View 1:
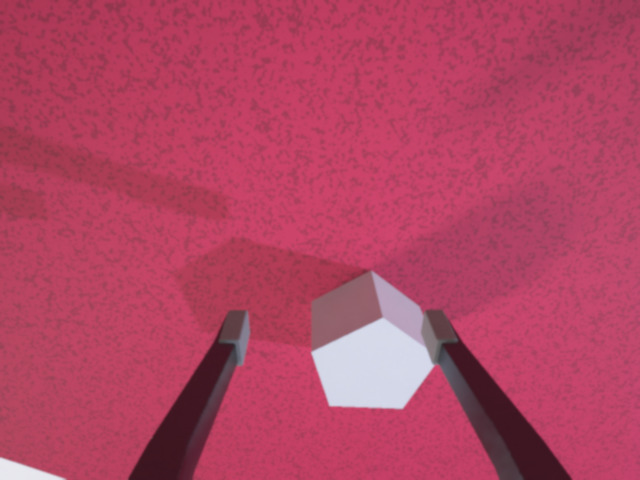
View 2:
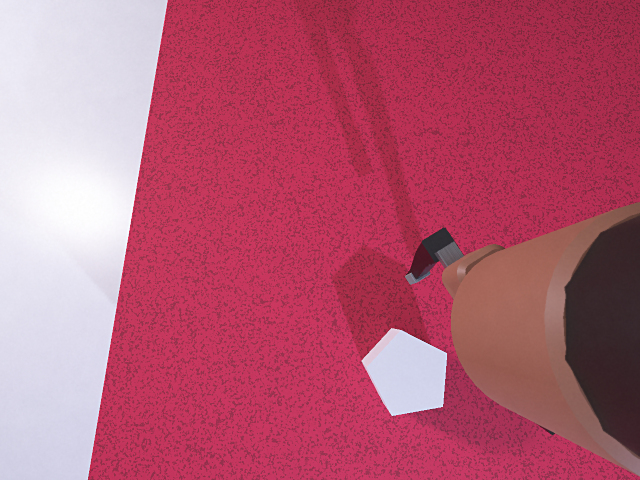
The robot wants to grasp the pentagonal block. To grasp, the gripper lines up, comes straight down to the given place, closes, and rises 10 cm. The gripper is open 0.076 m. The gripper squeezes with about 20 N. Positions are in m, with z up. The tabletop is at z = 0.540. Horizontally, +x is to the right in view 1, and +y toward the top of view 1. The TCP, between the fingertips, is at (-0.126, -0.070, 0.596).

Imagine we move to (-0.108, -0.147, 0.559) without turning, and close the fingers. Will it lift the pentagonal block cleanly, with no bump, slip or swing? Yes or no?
No

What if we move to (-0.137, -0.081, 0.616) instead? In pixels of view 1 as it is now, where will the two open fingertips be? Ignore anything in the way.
(215, 376) and (402, 375)

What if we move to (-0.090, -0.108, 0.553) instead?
(327, 323) and (456, 323)

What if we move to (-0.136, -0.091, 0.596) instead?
(231, 357) and (395, 356)

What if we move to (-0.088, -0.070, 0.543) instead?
(331, 259) and (465, 259)

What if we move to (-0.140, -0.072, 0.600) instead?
(215, 331) and (392, 330)

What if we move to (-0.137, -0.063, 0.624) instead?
(206, 355) and (414, 354)

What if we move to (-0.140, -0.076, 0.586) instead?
(223, 317) and (385, 317)
